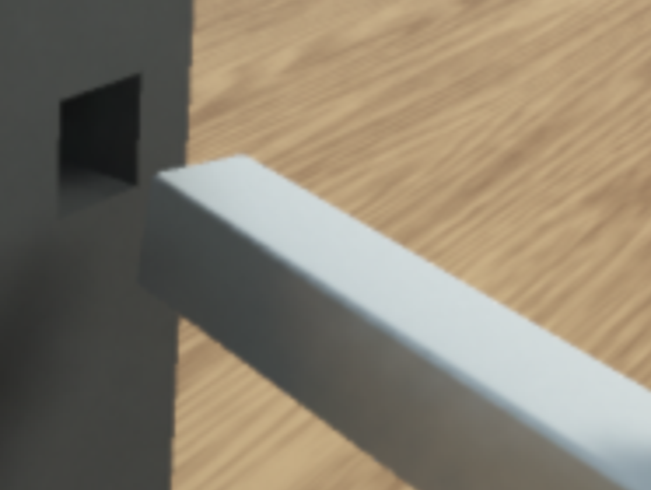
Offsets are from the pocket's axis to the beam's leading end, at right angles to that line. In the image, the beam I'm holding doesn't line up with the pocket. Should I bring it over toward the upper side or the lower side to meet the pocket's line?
upper
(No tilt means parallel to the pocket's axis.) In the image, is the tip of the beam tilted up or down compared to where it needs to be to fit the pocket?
up
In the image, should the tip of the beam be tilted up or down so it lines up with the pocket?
down
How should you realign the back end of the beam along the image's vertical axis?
Tilt it up
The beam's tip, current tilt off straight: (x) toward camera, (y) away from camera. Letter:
y
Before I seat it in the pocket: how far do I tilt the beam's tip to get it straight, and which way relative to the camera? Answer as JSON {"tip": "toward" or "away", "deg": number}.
{"tip": "toward", "deg": 8}
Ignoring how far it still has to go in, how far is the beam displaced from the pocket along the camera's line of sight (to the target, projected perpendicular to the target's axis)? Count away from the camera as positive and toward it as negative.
+2.7 mm
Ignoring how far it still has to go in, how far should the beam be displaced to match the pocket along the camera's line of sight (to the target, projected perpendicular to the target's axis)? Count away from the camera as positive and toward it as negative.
-2.7 mm
